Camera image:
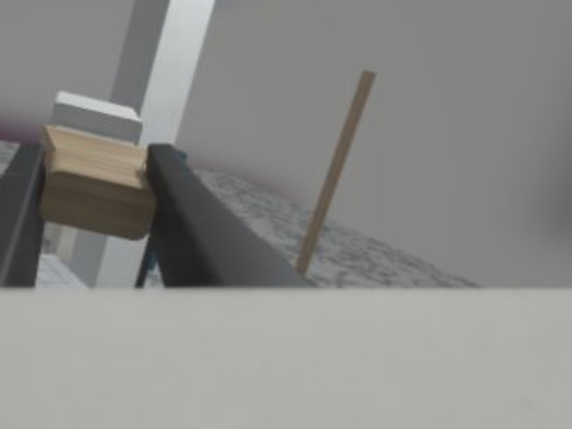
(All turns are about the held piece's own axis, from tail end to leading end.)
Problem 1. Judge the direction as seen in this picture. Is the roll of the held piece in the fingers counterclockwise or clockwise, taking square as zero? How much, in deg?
clockwise, 14°
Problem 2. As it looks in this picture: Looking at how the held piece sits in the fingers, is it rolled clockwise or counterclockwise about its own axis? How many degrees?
clockwise, 14°
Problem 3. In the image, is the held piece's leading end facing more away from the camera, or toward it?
away
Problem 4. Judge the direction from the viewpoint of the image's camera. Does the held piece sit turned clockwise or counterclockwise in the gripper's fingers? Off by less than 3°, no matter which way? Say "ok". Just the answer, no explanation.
clockwise
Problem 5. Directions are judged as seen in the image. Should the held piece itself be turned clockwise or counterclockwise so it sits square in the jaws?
counterclockwise
